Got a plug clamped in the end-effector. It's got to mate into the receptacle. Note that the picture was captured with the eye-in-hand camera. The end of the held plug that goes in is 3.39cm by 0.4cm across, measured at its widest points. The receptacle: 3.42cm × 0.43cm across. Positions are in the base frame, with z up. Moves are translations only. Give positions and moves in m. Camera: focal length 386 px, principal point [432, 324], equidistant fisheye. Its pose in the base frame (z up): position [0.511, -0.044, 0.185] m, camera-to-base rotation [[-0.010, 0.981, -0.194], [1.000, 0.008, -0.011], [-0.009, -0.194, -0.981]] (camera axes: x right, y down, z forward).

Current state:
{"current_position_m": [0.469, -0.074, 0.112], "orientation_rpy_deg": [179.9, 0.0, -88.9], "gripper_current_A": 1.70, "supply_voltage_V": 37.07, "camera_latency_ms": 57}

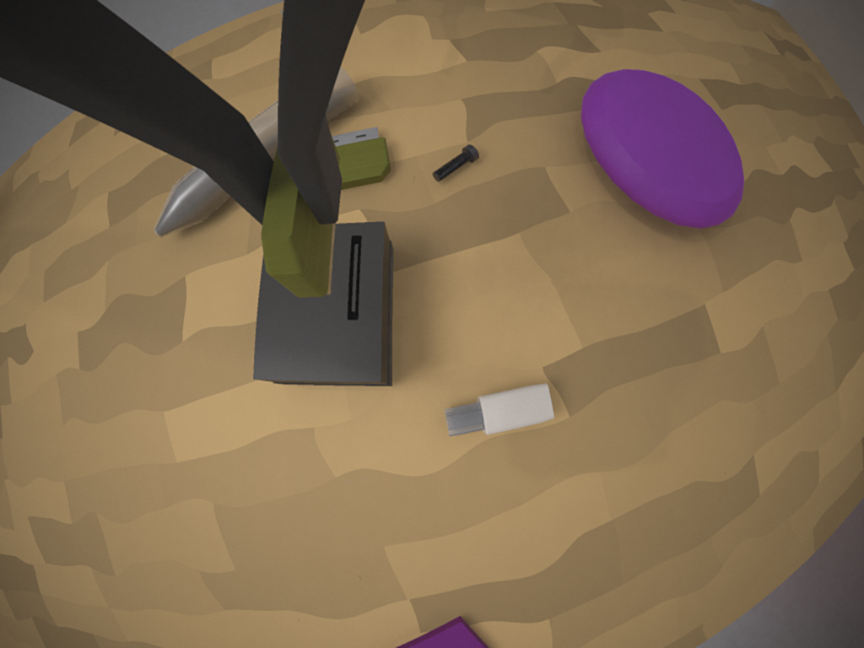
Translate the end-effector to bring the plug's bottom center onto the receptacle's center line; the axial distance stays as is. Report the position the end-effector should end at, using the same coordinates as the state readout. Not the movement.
[0.467, -0.075, 0.112]

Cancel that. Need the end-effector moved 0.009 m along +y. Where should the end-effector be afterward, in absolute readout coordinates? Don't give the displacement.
[0.469, -0.065, 0.112]
